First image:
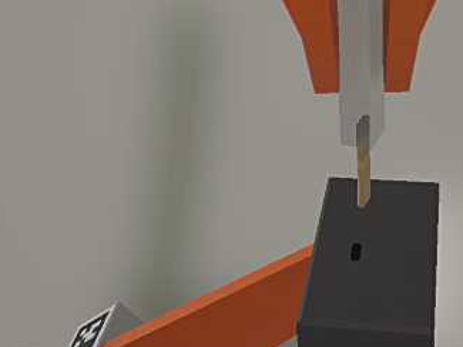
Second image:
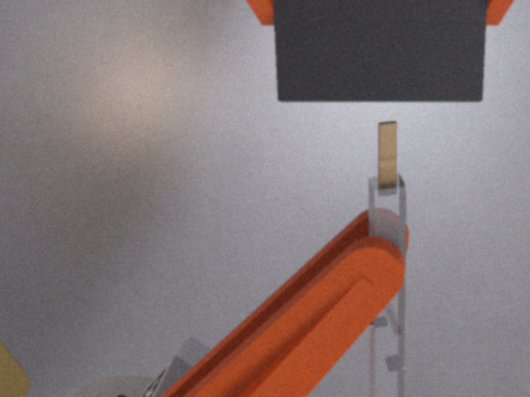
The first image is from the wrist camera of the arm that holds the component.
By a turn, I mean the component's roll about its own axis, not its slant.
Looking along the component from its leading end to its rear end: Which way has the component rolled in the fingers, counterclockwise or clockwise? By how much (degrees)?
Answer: Counterclockwise, 21°
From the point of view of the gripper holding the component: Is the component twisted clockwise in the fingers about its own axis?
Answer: Yes
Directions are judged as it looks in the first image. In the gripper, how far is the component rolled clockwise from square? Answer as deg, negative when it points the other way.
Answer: 21
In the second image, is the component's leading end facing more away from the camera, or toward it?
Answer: Toward
